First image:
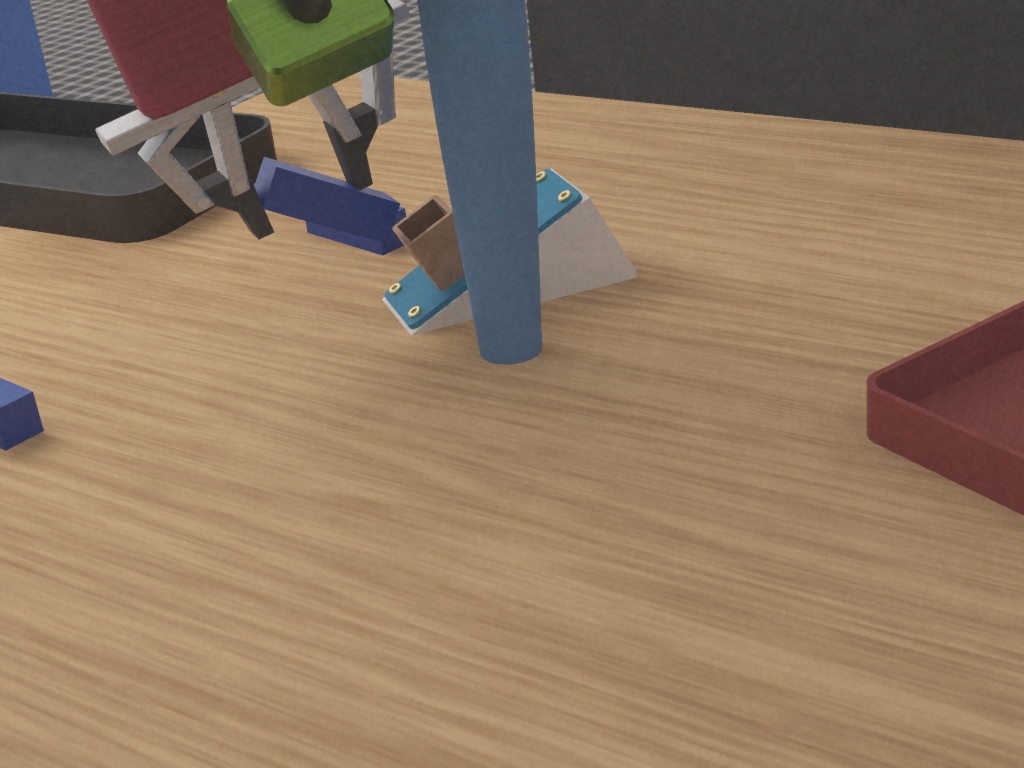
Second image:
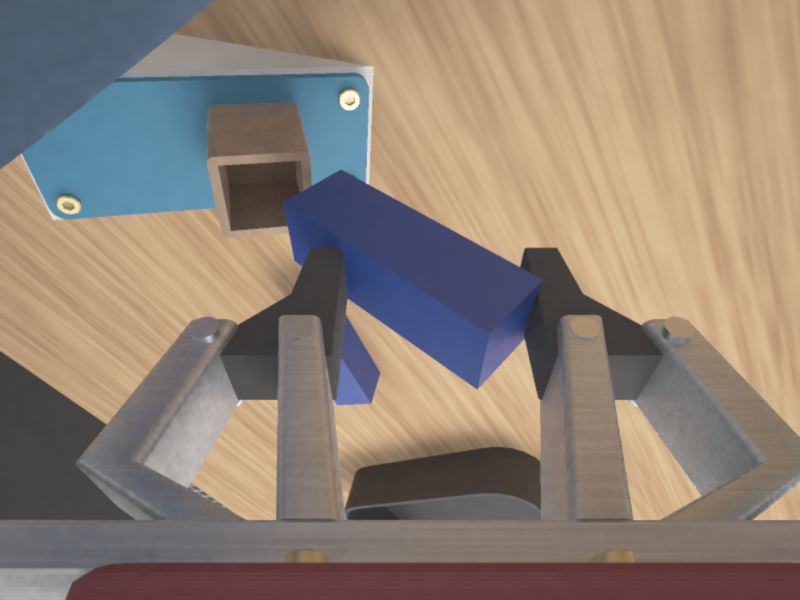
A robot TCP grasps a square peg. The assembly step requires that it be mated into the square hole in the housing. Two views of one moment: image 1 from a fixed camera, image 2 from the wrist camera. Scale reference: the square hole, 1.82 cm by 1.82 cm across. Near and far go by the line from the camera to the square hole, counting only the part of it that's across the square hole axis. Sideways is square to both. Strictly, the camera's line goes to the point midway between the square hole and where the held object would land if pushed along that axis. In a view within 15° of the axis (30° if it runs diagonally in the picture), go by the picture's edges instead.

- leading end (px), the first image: [386, 218]
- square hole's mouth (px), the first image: [422, 219]
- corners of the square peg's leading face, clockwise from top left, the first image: [385, 192], [400, 203], [386, 243], [372, 232]
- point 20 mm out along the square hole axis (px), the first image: [394, 181]
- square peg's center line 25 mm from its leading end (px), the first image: [328, 201]
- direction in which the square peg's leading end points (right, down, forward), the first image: [0.85, 0.20, 0.49]
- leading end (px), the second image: [317, 215]
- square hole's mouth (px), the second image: [264, 197]
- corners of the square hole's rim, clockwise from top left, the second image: [217, 165], [301, 160], [305, 224], [230, 231]
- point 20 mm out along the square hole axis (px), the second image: [270, 251]
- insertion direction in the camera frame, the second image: [-0.24, -0.70, 0.67]
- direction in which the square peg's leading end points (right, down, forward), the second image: [-0.75, -0.49, 0.45]
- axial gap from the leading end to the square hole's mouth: 1.1 cm
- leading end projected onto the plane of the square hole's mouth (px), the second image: [311, 189]
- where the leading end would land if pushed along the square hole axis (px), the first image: [400, 237]
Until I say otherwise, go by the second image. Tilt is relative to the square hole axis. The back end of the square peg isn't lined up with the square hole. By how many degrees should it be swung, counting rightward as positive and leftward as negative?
-34°
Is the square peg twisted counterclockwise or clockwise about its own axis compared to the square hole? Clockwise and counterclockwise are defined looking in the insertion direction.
counterclockwise
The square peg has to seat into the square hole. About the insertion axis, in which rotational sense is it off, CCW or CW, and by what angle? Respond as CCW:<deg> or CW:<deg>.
CCW:4
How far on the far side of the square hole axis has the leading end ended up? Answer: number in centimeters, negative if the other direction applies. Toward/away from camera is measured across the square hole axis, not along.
0.0
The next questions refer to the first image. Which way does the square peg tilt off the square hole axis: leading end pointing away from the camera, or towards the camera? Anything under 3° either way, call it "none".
away
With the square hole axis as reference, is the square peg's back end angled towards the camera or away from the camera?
towards
